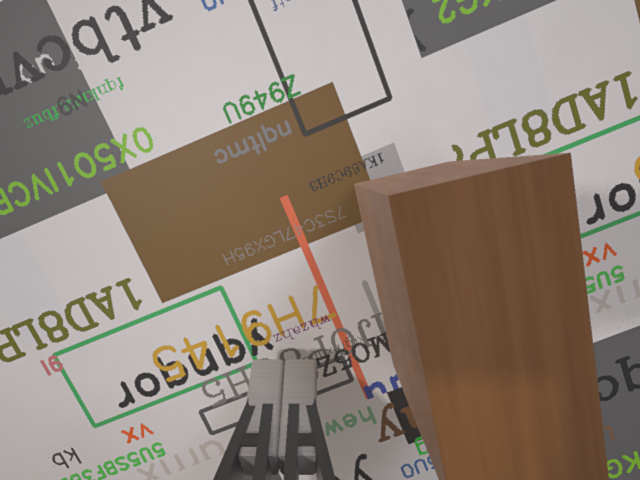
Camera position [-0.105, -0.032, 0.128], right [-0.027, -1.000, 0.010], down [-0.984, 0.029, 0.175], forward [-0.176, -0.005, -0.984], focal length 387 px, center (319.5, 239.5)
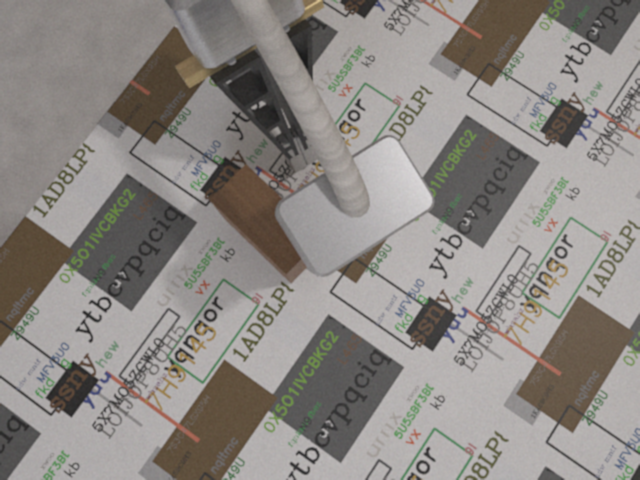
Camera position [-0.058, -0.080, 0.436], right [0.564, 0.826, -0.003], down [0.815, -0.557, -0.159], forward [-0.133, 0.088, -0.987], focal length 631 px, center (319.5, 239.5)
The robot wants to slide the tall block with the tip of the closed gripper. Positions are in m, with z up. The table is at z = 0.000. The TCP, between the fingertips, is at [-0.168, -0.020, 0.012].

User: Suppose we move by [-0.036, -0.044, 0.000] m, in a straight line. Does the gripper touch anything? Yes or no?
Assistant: No
